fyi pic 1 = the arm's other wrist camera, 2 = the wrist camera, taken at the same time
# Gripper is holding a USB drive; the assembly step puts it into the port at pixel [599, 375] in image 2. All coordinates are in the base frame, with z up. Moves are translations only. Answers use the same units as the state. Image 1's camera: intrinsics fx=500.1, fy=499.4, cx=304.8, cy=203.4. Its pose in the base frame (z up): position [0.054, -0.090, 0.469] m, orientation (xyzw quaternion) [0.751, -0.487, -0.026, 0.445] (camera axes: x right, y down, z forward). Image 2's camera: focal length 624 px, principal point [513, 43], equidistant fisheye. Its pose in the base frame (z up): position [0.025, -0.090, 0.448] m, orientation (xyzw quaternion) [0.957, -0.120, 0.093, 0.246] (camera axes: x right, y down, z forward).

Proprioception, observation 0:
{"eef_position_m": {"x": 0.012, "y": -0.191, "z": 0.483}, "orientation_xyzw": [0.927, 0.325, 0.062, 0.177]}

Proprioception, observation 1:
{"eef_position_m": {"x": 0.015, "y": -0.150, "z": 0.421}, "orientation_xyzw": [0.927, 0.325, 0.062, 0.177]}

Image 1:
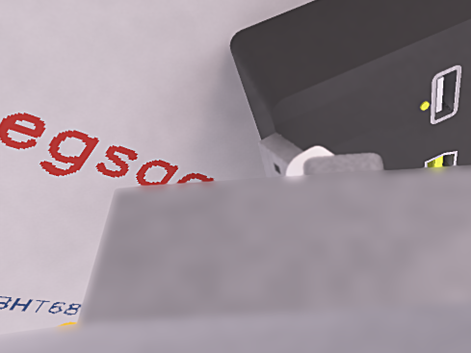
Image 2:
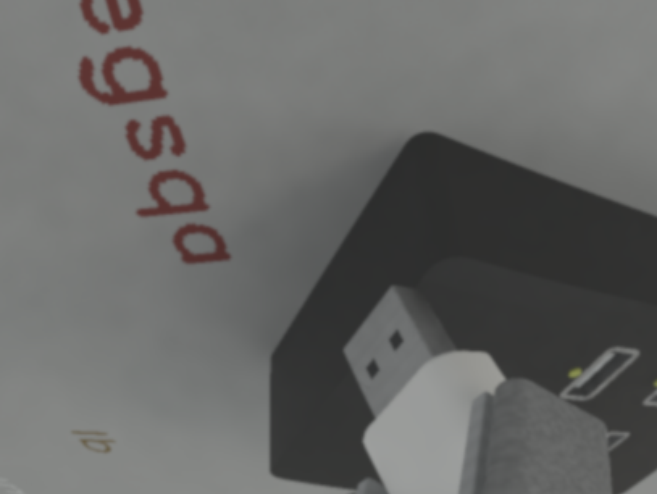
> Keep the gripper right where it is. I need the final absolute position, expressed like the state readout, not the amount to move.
{"x": 0.015, "y": -0.150, "z": 0.421}
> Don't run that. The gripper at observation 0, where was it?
{"x": 0.012, "y": -0.191, "z": 0.483}
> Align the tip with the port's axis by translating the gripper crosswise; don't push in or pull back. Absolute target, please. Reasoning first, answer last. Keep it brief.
Now at {"x": 0.015, "y": -0.150, "z": 0.421}
Move by {"x": 0.025, "y": -0.034, "z": 0.000}
x: 0.015 + 0.025 = 0.040
y: -0.150 - 0.034 = -0.184
z: 0.421 + 0.000 = 0.421
Answer: {"x": 0.040, "y": -0.184, "z": 0.421}
